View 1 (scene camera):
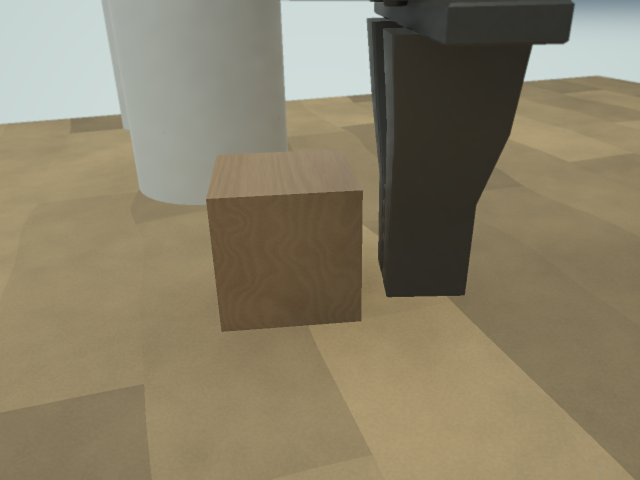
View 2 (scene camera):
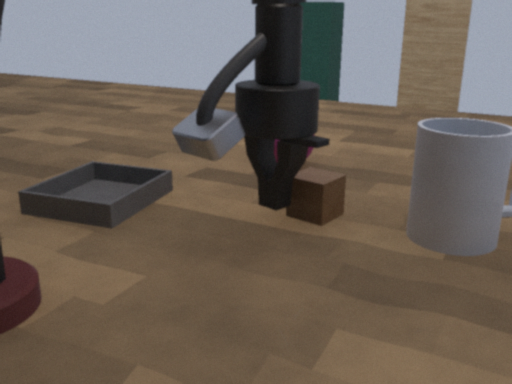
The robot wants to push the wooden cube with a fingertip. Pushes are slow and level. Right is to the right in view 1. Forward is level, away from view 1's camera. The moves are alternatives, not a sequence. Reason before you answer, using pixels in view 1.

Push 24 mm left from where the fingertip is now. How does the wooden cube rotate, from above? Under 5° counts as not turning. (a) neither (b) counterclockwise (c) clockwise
Center of mass: (285, 234)
Path: (418, 275) to (334, 277)
Looking along the push, its line passes 20 mm left of the center of mass.
Pushing on the left turns it clockwise.
Answer: c

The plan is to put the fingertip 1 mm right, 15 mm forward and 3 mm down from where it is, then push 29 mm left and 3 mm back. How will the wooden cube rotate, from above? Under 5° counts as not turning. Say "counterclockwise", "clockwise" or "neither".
Center of mass: (285, 234)
Path: (414, 260) to (324, 266)
Looking along the push, its line passes 9 mm left of the center of mass.
Pushing on the left turns it clockwise.
Answer: clockwise
